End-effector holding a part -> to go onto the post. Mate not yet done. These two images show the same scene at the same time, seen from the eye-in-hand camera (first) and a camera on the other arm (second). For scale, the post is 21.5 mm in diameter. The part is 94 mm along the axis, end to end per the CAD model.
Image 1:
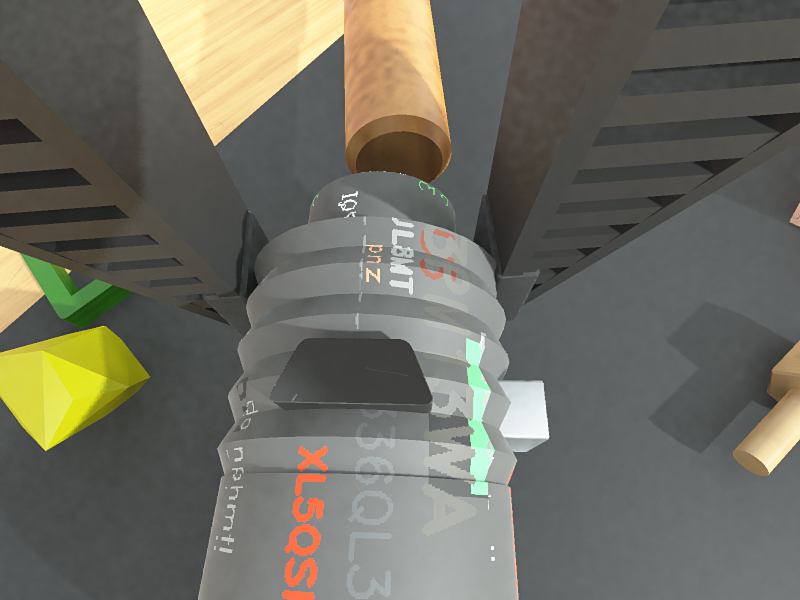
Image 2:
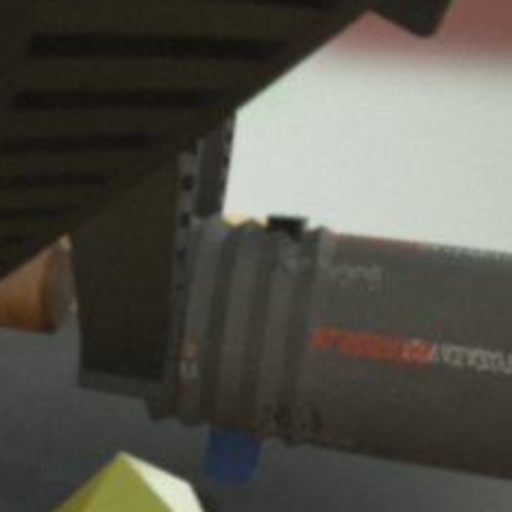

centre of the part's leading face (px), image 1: (383, 220)
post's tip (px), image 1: (399, 164)
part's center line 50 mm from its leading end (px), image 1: (366, 503)
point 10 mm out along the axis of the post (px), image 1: (402, 205)
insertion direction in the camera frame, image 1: [-0.06, -0.90, 0.43]
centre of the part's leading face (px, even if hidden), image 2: (108, 307)
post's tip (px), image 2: (64, 288)
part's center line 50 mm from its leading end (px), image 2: (340, 341)
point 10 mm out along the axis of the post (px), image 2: (106, 294)
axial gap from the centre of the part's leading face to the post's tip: 0.0117 m
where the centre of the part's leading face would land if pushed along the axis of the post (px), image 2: (57, 301)
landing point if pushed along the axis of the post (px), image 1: (380, 173)
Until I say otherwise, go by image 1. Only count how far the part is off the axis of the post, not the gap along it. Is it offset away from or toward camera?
Away
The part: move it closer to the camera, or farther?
Closer
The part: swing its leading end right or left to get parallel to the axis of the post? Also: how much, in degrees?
left, 5°
